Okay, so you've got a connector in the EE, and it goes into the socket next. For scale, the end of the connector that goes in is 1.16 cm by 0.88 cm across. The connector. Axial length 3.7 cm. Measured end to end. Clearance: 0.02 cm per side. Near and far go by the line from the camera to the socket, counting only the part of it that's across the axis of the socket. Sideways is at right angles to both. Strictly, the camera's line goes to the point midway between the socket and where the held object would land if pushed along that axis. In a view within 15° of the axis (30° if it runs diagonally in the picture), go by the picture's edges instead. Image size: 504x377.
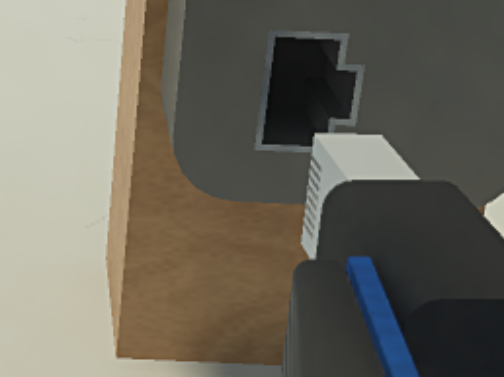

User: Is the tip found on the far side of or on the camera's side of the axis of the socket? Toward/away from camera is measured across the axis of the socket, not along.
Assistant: Far side
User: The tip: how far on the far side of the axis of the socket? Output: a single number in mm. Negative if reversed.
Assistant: 5.3
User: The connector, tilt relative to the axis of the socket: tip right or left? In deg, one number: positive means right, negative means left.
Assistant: -3
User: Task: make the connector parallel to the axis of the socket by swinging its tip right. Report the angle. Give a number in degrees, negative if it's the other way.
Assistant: 3
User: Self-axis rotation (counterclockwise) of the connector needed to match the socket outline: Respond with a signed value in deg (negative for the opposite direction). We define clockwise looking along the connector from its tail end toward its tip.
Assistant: -1
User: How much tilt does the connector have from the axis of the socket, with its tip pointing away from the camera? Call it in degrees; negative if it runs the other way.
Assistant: -2
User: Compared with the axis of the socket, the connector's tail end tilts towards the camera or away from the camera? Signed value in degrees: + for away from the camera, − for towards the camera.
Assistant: 2
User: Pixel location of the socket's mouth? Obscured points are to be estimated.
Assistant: [300, 92]
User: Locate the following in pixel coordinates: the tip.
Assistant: [339, 188]
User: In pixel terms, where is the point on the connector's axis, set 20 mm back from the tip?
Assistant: [401, 275]
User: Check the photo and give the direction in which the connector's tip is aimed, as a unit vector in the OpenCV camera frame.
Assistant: [-0.08, -0.42, 0.90]
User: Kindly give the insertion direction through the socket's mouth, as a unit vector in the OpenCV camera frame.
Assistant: [-0.01, -0.42, 0.91]
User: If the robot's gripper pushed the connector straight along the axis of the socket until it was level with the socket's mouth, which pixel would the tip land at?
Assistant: [313, 138]
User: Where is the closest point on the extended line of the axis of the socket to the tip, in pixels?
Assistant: [326, 139]
